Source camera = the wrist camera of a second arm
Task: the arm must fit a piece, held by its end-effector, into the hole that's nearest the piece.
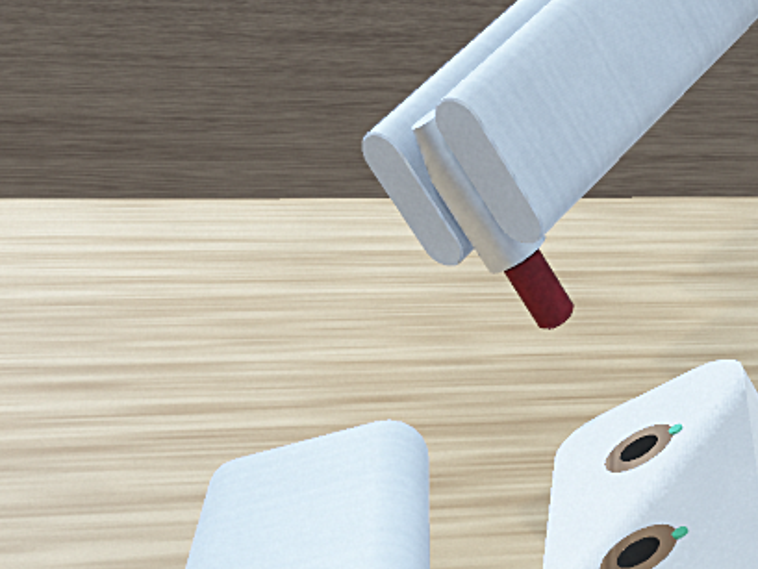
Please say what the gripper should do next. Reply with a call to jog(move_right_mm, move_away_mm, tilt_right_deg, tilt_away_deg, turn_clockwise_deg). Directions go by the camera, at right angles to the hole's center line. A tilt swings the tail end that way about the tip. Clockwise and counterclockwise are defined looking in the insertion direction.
jog(-0.1, 0.1, 0, 0, 0)
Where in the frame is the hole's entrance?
[638, 448]
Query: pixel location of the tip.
[559, 320]
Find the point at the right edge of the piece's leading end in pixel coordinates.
[571, 312]
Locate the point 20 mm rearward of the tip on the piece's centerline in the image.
[481, 197]
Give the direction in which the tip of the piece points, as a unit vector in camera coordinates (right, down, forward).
[0.57, 0.76, 0.33]
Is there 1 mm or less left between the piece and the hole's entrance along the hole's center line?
no
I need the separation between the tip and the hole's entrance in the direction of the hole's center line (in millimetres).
22.3
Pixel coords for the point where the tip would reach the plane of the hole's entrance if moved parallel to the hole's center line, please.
[639, 448]
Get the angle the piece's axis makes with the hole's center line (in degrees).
0
